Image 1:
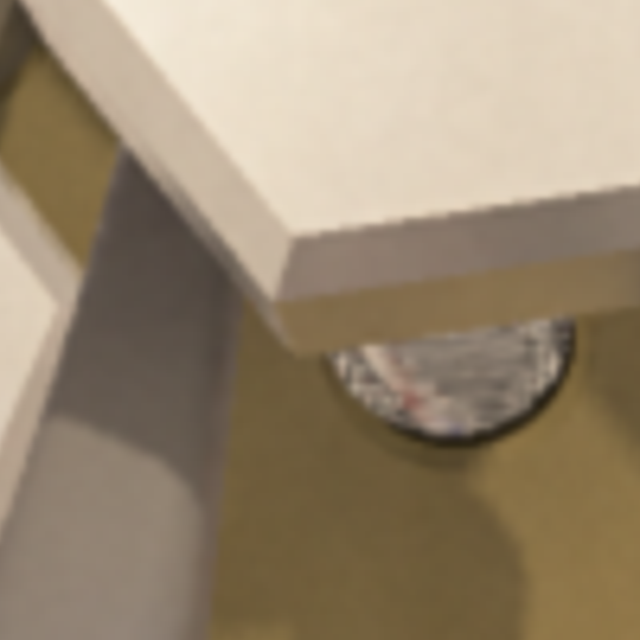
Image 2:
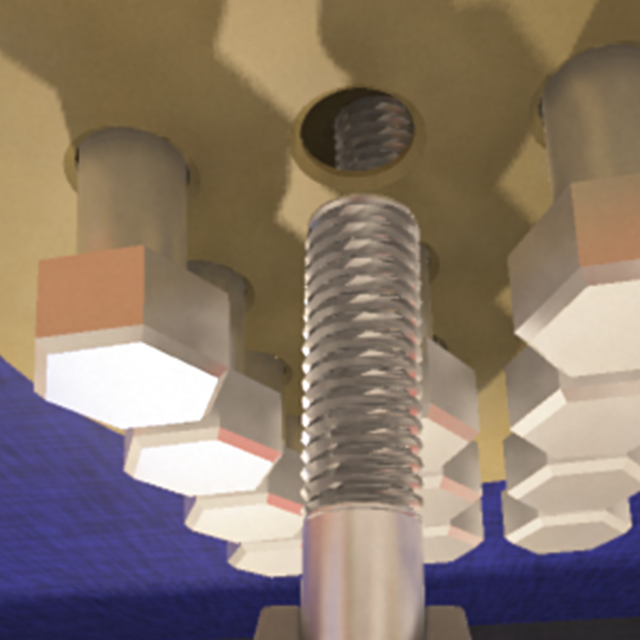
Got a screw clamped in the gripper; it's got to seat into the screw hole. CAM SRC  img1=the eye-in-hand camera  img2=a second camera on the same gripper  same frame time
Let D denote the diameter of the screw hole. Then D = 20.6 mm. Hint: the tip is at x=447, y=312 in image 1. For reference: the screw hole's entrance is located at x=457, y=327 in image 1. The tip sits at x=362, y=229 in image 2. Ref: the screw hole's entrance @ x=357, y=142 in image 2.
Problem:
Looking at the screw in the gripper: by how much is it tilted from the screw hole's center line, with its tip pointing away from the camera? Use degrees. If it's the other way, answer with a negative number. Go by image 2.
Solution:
-1.4
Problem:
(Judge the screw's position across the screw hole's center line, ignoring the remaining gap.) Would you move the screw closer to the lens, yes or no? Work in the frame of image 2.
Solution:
No
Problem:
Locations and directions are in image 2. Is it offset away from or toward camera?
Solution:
Toward
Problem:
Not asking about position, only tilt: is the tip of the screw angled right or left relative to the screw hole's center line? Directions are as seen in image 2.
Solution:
Right
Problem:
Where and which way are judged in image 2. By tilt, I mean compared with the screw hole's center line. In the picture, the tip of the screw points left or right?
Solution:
right
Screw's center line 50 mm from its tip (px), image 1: x=447, y=175
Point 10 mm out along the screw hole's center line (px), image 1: x=452, y=311
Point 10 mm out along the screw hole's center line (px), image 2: x=360, y=190
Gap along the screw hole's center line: 18.7 mm
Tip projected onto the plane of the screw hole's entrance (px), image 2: x=357, y=136
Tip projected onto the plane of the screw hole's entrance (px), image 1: x=457, y=341
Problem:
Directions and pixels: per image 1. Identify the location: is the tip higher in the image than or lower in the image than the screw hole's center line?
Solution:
Lower
